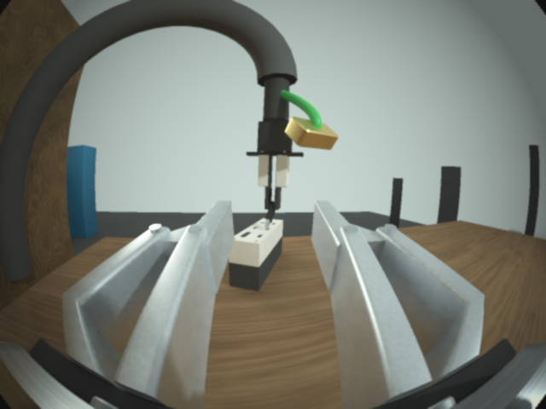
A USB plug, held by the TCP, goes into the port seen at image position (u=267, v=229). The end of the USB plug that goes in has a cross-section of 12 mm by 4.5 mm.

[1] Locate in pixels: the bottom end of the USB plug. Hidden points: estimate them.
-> (266, 227)
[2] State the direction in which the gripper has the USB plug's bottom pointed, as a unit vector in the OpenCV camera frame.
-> [-0.29, 0.88, -0.39]
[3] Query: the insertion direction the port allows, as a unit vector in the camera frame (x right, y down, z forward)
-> [-0.04, 0.99, 0.11]
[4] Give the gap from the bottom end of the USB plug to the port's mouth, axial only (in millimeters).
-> 4.7 mm
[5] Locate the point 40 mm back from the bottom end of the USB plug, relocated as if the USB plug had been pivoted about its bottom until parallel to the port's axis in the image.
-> (267, 201)
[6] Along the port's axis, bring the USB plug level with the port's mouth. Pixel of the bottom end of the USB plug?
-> (266, 230)
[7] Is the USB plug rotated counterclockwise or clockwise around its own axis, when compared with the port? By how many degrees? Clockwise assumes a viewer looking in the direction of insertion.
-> Unclear from this view: somewhere between 40° clockwise and 18° counterclockwise. I'd look again from closer, or from another side.
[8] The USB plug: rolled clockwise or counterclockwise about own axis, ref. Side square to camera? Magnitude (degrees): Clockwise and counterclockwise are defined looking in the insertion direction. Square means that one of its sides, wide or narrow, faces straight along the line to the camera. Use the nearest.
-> Can't tell exactly from this view: somewhere between 48° clockwise and 10° counterclockwise. I'd look again from closer, or from another side.
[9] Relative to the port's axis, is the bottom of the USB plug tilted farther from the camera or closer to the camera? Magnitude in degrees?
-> Unclear from this view: probably between 55° closer and 23° closer. I'd look again from closer, or from another side.
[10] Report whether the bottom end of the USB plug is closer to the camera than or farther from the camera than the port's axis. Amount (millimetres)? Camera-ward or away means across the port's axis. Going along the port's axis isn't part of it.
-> Unclear from this view: probably between 28.0 mm closer and 0.0 mm. A closer look or another angle would help.
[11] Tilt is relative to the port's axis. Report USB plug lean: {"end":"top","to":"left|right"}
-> {"end":"top","to":"right"}
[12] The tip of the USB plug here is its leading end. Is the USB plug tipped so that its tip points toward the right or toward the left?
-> Its tip points toward the left.
